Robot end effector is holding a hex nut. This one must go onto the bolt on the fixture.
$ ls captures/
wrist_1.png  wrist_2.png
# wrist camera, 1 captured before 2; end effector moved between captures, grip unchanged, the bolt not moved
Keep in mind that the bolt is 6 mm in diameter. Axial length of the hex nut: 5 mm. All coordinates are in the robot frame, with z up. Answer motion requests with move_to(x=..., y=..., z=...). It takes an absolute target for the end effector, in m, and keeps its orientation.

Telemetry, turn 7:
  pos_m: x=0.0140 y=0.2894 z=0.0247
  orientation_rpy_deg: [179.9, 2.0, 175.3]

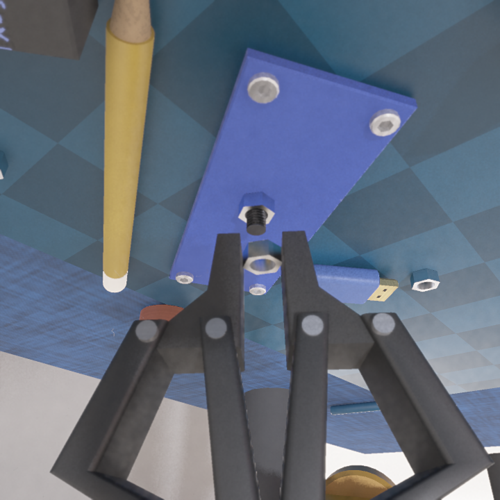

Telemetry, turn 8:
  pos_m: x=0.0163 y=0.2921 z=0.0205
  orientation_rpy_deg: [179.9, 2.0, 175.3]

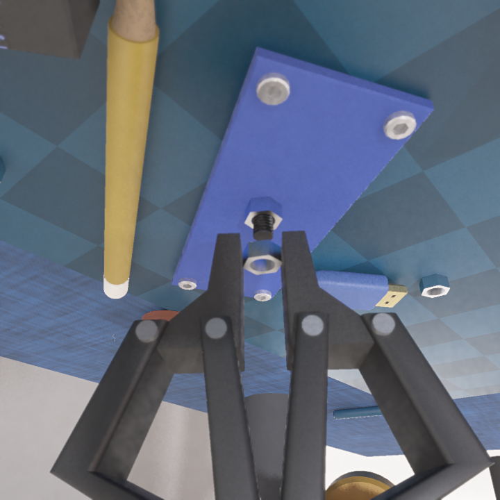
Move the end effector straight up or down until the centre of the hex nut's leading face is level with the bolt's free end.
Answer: move_to(x=0.0163, y=0.2921, z=0.0164)
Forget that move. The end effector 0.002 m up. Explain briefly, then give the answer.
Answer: Now at x=0.0163 y=0.2921 z=0.0205
Move by x=0.0000 y=0.0000 z=0.0020
x: 0.0163 + 0.0000 = 0.0163
y: 0.2921 + 0.0000 = 0.2921
z: 0.0205 + 0.0020 = 0.0225
Final answer: move_to(x=0.0163, y=0.2921, z=0.0225)
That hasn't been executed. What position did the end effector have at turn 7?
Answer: x=0.0140 y=0.2894 z=0.0247
